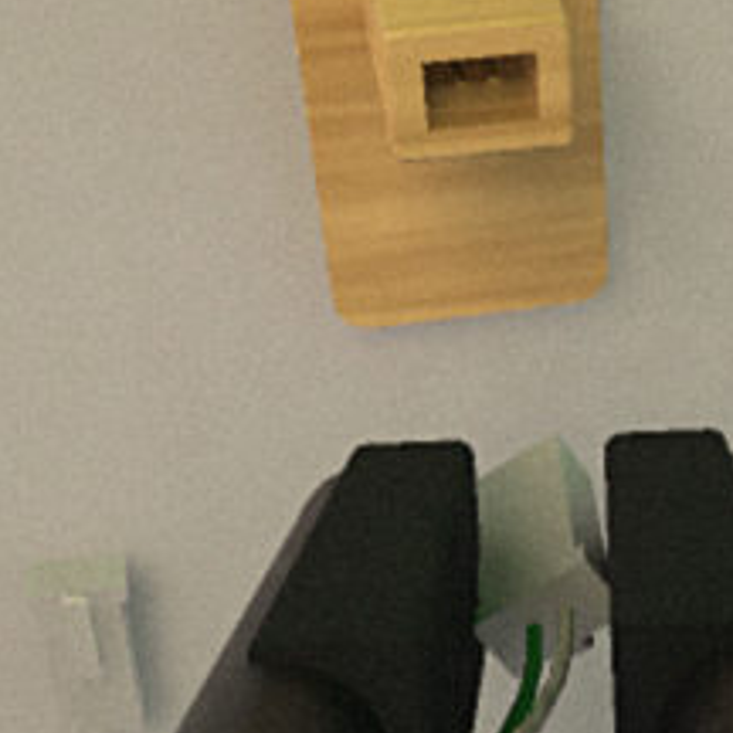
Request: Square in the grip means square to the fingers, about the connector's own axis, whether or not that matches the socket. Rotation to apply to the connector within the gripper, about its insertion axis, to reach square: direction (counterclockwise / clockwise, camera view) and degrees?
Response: clockwise, 30.5°
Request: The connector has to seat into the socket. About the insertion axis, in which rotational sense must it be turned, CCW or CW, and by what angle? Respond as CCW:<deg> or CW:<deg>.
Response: CW:30.0
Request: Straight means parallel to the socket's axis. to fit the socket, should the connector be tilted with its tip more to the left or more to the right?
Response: left
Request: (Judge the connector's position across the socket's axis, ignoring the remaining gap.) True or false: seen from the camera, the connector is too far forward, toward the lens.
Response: False
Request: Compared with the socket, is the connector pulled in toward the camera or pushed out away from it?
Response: Pushed out
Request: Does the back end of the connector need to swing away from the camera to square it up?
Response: Yes
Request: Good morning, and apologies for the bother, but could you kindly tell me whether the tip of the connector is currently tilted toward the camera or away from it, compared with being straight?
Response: Away
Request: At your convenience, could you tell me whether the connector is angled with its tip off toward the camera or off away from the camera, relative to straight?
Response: Away
